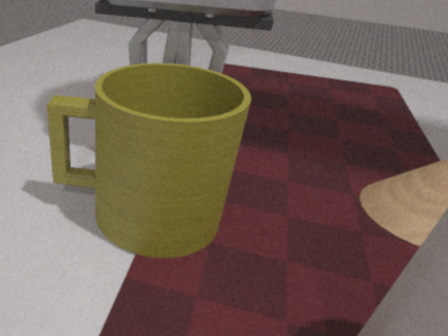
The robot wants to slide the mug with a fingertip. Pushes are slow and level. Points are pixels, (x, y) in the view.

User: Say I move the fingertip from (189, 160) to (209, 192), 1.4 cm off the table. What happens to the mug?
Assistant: It slides, and turns clockwise by about 25° (seen from above).
